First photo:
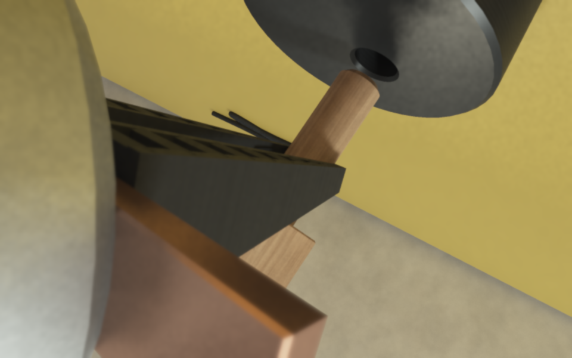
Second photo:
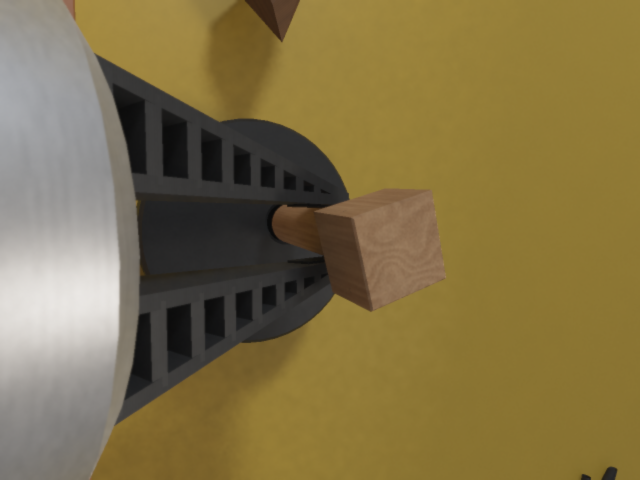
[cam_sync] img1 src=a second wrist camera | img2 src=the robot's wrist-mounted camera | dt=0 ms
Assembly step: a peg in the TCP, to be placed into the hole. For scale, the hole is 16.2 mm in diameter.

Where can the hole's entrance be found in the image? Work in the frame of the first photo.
(374, 65)
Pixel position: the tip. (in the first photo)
(362, 80)
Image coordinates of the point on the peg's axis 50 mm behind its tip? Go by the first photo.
(279, 202)
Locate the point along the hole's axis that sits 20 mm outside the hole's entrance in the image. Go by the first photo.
(346, 114)
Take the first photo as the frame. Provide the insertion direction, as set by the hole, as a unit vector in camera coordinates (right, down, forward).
[0.49, -0.86, 0.13]
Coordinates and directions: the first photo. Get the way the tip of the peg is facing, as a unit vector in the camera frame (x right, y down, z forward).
[0.56, -0.82, 0.08]
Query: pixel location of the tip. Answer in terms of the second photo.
(288, 222)
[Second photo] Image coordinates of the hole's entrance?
(286, 222)
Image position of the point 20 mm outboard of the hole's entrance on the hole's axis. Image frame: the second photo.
(305, 222)
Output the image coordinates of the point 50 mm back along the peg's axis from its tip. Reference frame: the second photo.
(351, 237)
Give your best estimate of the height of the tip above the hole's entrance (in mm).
7.4 mm
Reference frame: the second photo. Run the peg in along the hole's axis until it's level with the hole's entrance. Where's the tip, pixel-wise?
(282, 222)
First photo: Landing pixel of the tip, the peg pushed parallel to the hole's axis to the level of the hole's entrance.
(372, 62)
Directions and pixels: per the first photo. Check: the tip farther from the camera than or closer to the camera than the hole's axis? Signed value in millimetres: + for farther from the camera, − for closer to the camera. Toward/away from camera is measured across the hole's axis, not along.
-1.4
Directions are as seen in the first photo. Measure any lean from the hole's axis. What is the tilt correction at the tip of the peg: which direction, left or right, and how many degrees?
Left, 4.3°
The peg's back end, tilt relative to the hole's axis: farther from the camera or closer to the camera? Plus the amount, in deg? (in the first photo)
Farther, 2.9°
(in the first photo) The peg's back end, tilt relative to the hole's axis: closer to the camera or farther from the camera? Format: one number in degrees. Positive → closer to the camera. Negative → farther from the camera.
-2.9
